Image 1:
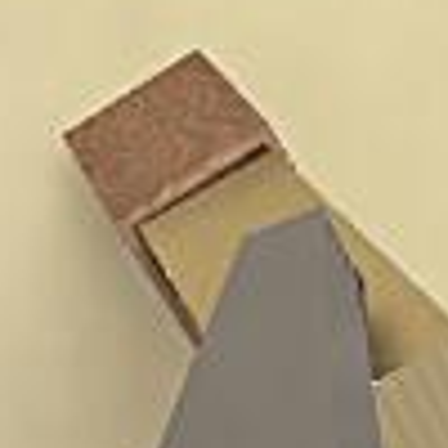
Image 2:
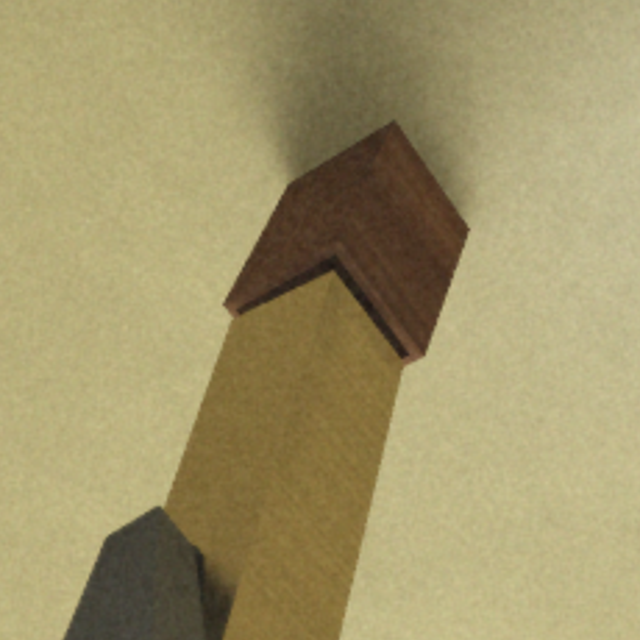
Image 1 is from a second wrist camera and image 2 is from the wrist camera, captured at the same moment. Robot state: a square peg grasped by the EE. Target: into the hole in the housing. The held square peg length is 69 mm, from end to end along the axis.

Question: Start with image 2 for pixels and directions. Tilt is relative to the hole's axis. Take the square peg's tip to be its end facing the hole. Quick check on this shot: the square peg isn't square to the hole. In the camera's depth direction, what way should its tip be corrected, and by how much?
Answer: Away from the camera, 3°
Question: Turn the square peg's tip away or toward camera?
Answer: away
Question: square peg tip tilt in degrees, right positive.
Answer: -5
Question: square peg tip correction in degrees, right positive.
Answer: 5
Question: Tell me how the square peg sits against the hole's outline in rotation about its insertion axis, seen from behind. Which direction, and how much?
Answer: Clockwise, 3 degrees
